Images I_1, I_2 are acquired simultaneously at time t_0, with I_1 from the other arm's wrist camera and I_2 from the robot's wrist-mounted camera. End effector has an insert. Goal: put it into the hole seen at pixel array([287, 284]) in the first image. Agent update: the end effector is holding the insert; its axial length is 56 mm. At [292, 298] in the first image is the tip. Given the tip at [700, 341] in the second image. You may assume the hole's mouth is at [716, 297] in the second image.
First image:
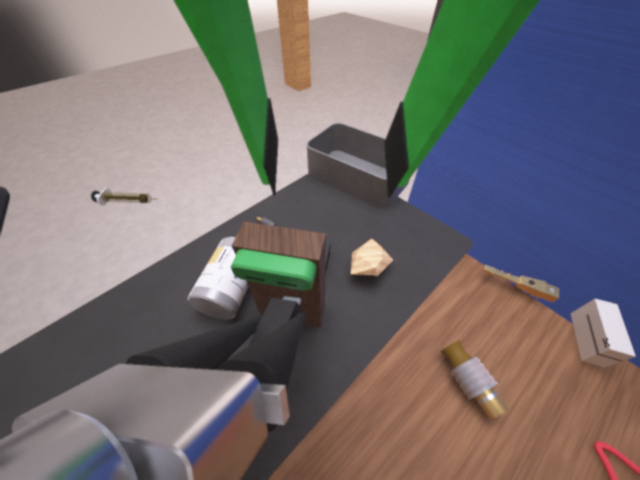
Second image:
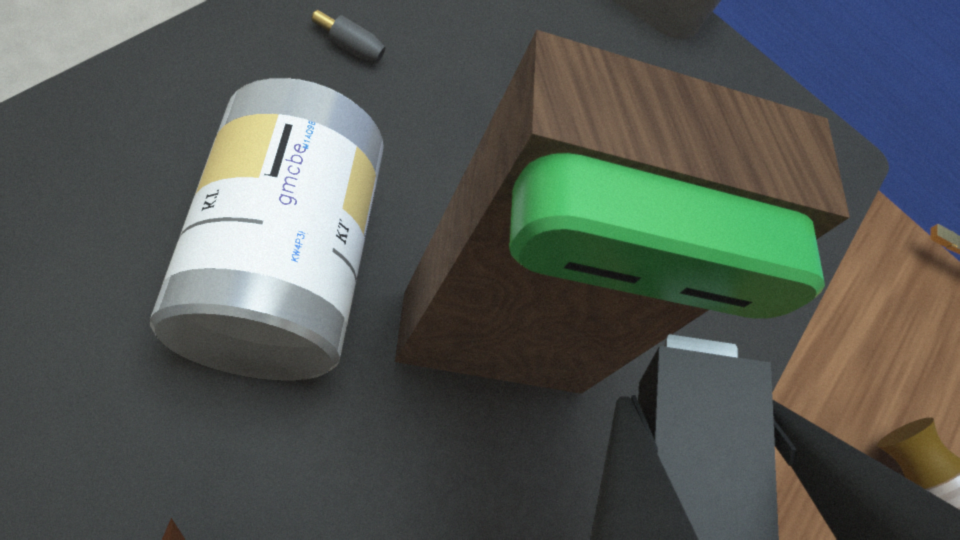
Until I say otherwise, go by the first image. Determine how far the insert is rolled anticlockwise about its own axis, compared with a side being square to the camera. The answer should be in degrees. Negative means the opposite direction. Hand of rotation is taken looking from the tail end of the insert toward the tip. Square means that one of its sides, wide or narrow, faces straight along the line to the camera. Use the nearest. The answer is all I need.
33
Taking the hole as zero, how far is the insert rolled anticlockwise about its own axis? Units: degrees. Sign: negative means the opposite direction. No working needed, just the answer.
18
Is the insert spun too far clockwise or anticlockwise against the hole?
anticlockwise
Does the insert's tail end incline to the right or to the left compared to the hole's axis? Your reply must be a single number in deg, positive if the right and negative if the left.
-6
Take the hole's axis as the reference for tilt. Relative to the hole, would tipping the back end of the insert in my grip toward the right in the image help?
Yes
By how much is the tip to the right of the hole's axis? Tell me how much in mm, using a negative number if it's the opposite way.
7.8
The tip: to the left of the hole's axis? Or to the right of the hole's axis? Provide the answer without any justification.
right
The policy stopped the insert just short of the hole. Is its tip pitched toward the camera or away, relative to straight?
Its tip is pitched toward the camera.
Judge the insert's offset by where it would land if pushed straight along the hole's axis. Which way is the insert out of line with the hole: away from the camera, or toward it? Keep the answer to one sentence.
It is out of line away from the camera.
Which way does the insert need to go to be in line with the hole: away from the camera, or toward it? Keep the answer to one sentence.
It needs to go toward the camera.
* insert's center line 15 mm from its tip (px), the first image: [285, 314]
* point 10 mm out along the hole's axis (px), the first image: [283, 295]
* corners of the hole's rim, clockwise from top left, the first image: [276, 281], [296, 285], [297, 287], [277, 283]
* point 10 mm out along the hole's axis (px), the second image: [720, 340]
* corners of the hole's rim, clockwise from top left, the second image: [678, 293], [686, 287], [753, 302], [744, 307]
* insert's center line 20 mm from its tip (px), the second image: [699, 423]
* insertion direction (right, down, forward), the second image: [0.06, -0.88, 0.48]
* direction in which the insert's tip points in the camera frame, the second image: [0.16, -0.85, 0.49]
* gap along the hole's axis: 4.3 mm
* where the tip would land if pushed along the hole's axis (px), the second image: [699, 324]
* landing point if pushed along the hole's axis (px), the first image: [294, 293]
